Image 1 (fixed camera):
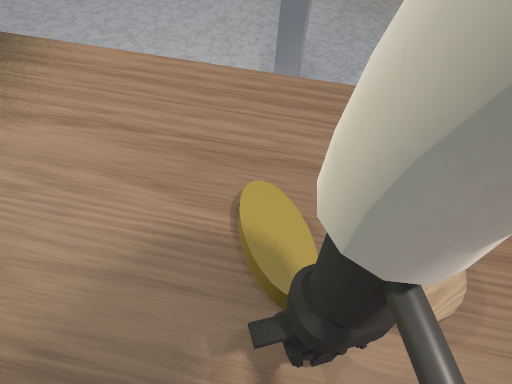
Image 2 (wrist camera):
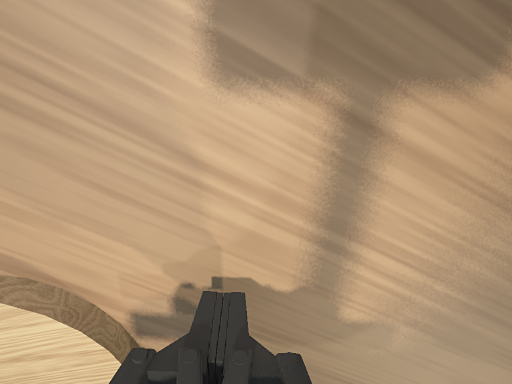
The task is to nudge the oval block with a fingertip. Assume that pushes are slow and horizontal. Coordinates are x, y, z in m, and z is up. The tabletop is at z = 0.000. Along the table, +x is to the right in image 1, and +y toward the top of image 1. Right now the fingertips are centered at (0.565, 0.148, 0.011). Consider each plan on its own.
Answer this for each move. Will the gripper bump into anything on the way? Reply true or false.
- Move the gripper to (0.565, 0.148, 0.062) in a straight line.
false
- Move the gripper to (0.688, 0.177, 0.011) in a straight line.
true
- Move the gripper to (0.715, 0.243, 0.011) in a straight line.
true
